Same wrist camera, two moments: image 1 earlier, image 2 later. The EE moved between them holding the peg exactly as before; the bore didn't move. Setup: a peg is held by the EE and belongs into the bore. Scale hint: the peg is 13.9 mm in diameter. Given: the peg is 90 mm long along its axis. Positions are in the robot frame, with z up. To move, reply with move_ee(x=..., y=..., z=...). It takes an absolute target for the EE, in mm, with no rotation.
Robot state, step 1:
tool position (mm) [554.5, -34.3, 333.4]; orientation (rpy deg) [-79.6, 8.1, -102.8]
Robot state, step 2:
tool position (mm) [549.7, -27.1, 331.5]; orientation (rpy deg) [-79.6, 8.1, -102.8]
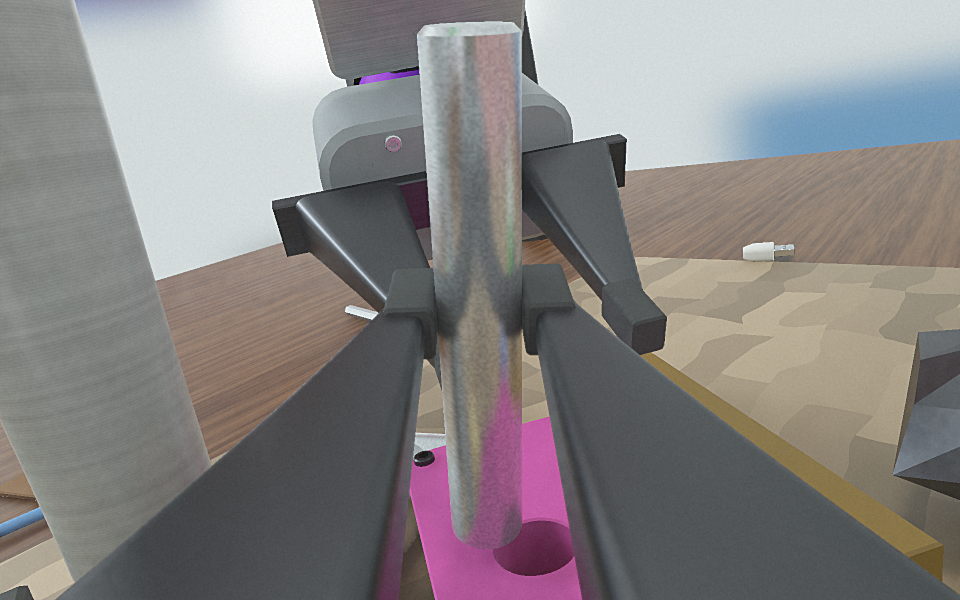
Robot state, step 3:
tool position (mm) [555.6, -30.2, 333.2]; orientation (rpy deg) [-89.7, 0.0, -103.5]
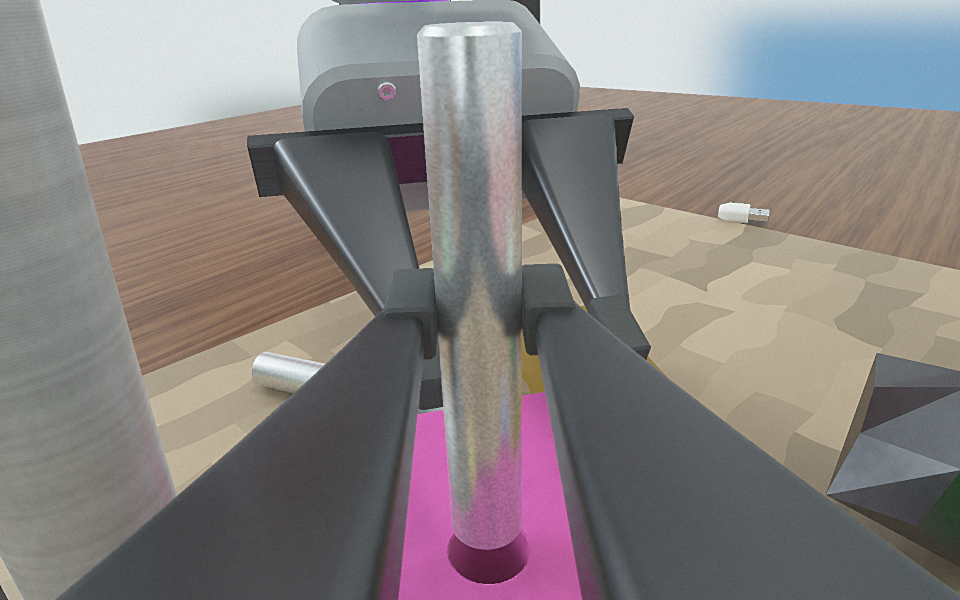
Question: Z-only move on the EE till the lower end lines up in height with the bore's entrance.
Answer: move_ee(x=555.6, y=-30.2, z=326.6)
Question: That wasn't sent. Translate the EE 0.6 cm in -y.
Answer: move_ee(x=555.6, y=-36.2, z=333.2)
